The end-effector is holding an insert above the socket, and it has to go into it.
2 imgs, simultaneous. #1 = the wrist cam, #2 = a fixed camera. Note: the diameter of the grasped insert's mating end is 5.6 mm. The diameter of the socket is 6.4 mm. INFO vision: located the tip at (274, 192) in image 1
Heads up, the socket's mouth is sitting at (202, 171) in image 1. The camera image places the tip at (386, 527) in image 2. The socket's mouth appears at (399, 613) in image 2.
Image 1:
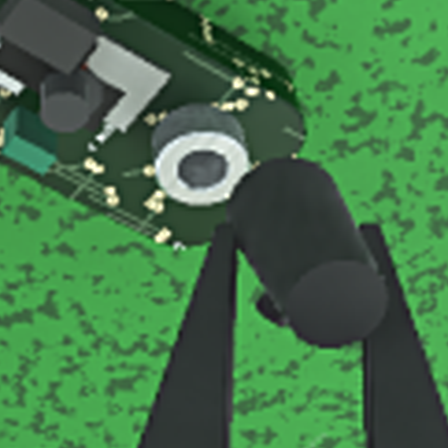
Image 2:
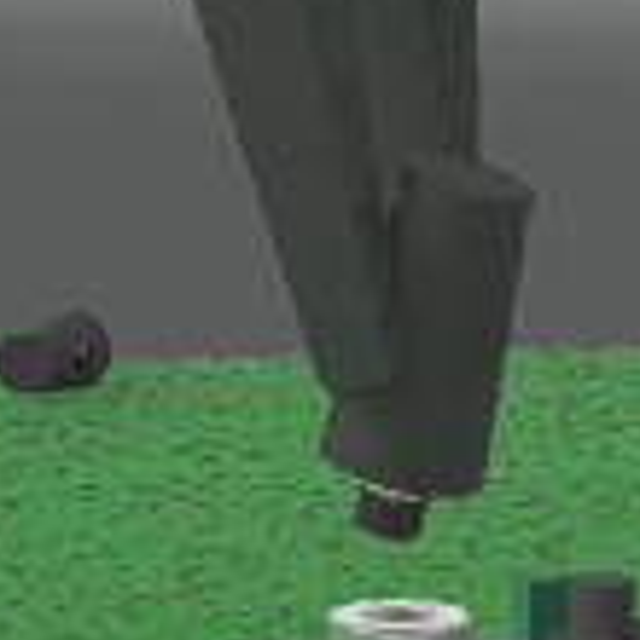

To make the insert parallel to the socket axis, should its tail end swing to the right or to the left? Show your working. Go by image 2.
Tip at (386, 527)
20 mm back along its center line: (444, 286)
If it were straight, that would be at (386, 270)
The difference has a component of 57.5 px to the right
At about 13.13 px/mm, that's 57.5 / 13.13 = 4.4 mm
Its tail end leans asin(4.4 / 20) = 13° that way, so its tip points to the left
So: left
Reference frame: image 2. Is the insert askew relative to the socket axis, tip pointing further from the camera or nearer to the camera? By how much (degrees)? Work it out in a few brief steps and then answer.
If it were straight, the insert would be seen about 80° from end-on
It's seen about 70° from end-on
Its tail end leans 80 - 70 = 10° nearer to the camera, so its tip points further from the camera
So: further, 10 deg
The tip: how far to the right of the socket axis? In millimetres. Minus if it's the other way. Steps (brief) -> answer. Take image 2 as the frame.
Tip at (386, 527), socket at (399, 613)
Gap along the axis ≈ 8.6 mm
Pushed straight in, it lands at (386, 634)
Its miss has a component of 12.9 px to the left
Scale that way ≈ 12.38 px/mm
Offset = 12.9 / 12.38 = 1.0 mm
So: -1.0
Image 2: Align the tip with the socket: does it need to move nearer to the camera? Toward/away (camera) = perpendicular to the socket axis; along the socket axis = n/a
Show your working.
Image 2: tip at (386, 527), socket at (399, 613)
Image 1: tip at (274, 192), socket at (202, 171)
Let g be the gap along the axis, d the offset away from image 2's camera, and s the offset to the right in image 2
s ≈ -1.0 mm
In image 2 it looks 6.8 mm out along the axis: 0.98 g + 0.2 d = 6.8
In image 1 it looks 7.8 mm across the axis (right is positive): -0.92 d - 0.38 s = 7.8
Solving: g = 8.6 mm, d = -8.1 mm
So: no
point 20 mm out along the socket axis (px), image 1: (220, 280)
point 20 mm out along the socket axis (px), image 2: (400, 369)
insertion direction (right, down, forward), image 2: [-0.02, 0.95, 0.31]
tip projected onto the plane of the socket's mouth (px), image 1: (263, 149)
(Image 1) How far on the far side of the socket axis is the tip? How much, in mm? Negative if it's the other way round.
-1.7
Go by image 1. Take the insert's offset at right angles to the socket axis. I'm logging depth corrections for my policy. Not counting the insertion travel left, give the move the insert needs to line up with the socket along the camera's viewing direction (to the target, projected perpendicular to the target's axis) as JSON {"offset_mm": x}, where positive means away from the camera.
{"offset_mm": 1.7}
